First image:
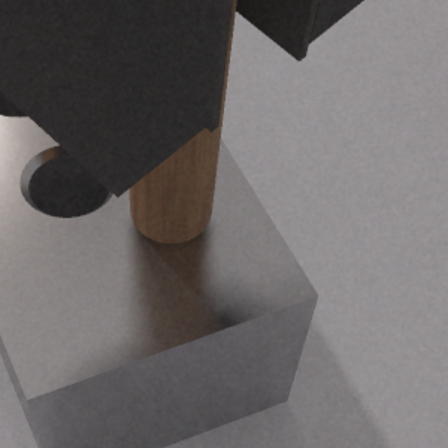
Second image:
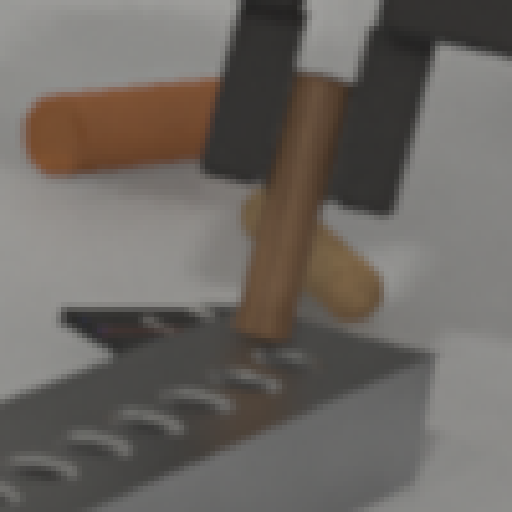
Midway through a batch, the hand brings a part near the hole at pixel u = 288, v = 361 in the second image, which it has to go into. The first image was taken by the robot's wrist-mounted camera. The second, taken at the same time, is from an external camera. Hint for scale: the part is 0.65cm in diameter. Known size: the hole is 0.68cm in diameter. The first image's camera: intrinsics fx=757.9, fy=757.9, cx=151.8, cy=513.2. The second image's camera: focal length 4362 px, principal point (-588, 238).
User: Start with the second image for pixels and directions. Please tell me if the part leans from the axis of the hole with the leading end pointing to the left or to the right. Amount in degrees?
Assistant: Left, 4 deg
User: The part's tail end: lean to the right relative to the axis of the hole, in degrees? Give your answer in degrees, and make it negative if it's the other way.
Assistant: 4
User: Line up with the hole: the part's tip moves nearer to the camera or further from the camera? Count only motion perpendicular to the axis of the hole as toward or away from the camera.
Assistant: Nearer
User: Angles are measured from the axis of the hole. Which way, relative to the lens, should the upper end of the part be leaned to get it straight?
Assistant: Toward the lens
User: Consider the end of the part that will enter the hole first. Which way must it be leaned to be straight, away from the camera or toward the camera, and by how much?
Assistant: Away from the camera, 5°
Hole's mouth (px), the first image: (68, 180)
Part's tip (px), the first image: (171, 208)
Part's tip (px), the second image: (261, 332)
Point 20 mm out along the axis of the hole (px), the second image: (317, 185)
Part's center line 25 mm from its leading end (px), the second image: (315, 115)
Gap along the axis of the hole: 0.5 mm
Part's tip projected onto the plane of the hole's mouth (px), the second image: (260, 337)
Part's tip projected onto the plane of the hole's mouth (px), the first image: (170, 213)
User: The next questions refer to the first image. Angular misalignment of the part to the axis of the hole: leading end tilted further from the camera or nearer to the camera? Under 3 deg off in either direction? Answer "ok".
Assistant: Further
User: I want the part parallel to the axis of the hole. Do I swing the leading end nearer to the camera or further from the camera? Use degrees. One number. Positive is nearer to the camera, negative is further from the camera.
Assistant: 7
